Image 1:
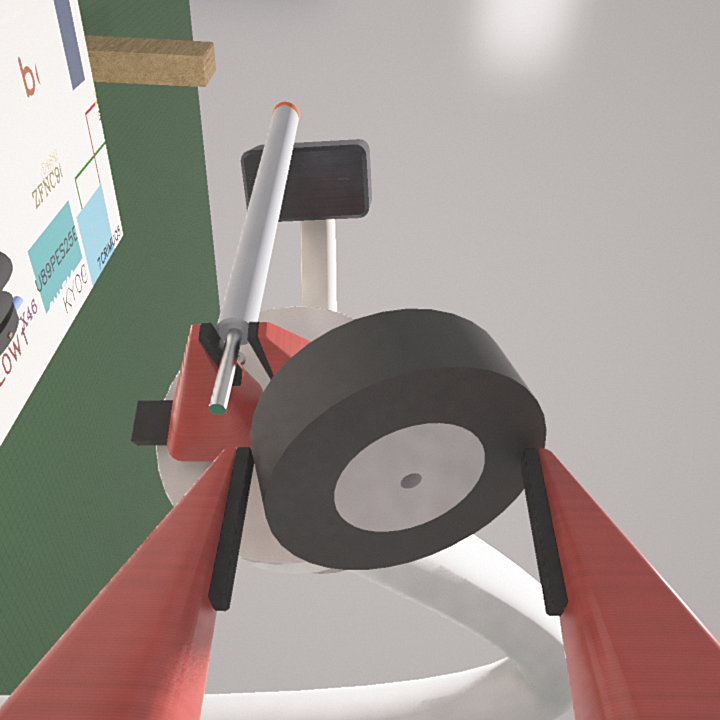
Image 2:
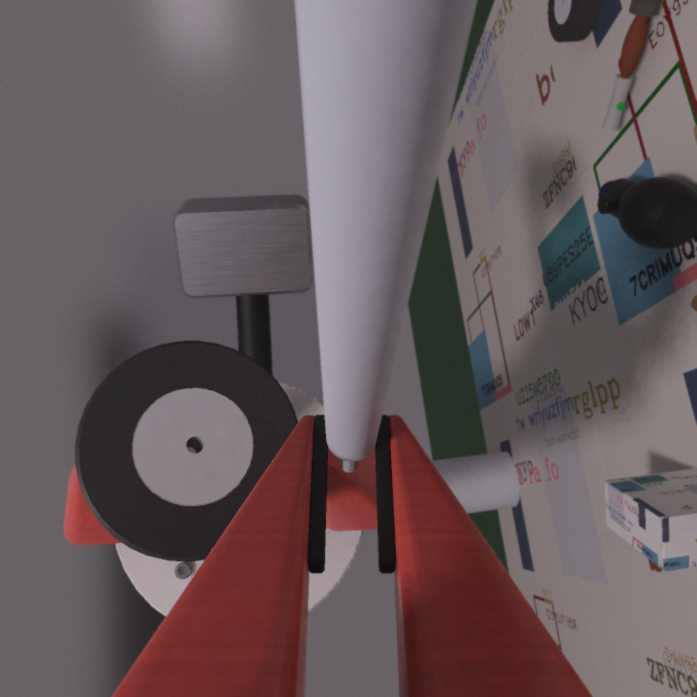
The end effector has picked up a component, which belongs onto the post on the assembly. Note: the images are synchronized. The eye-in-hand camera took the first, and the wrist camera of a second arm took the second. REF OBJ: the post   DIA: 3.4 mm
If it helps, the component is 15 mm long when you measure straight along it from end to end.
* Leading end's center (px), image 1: (382, 416)
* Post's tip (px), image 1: (217, 409)
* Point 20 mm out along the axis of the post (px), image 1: (196, 497)
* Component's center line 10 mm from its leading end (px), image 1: (400, 457)
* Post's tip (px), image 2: (349, 464)
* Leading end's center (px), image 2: (194, 445)
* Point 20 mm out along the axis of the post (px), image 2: (347, 482)
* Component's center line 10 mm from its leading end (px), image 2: (190, 451)
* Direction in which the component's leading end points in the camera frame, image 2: [0.32, -0.29, -0.90]
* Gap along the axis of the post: 7.6 mm
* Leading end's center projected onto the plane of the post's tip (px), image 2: (187, 436)
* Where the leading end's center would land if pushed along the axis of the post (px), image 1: (383, 384)
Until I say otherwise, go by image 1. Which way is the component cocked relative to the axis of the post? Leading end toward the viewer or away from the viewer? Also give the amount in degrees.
9 degrees away
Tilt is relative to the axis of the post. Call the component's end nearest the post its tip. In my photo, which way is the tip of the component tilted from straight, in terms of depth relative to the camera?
Away from the camera
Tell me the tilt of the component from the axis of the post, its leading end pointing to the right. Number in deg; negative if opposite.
-16
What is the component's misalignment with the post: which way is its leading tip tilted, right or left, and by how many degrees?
Left, 16 degrees
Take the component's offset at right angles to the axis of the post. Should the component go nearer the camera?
No
